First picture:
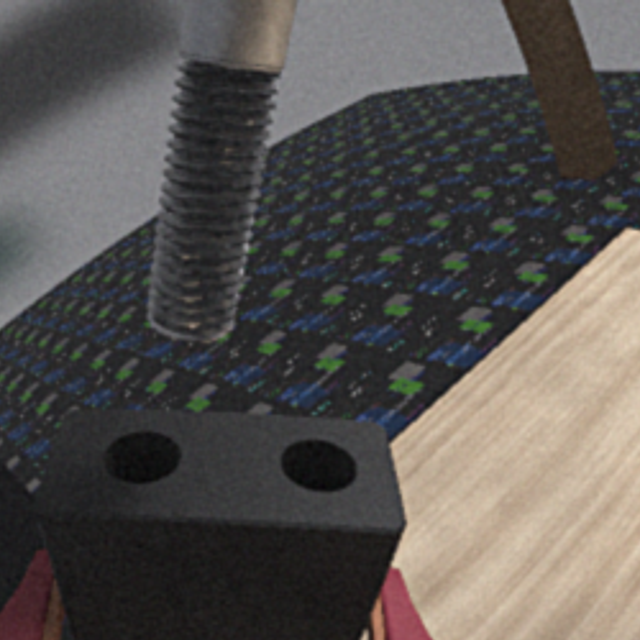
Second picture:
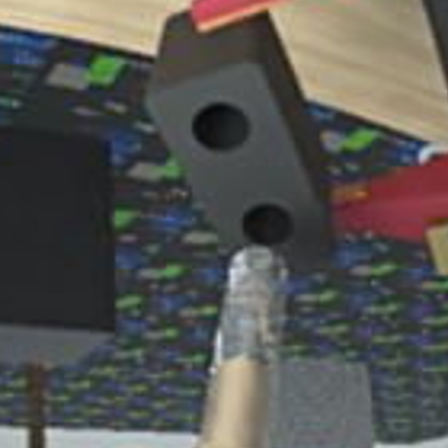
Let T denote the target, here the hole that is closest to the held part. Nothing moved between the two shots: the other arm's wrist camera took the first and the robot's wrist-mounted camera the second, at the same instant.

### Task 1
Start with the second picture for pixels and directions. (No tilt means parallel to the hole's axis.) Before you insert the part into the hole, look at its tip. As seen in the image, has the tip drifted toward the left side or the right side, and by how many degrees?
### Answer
The right side, 3 degrees
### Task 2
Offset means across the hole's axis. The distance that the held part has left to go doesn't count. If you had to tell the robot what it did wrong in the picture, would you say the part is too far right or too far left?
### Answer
I'd say it's too far left.
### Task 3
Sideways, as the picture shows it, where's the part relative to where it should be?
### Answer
Too far left
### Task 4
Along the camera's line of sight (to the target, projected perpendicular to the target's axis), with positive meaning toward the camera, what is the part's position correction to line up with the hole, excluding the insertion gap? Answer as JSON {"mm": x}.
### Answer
{"mm": -7.9}
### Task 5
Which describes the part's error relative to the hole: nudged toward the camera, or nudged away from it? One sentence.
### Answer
It's nudged toward the camera.
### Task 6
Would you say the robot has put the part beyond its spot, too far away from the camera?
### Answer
No
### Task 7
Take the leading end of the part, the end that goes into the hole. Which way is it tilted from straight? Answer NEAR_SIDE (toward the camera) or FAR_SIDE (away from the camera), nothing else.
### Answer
FAR_SIDE
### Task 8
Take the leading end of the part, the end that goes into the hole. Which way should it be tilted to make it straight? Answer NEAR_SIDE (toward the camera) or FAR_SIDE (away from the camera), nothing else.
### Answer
NEAR_SIDE
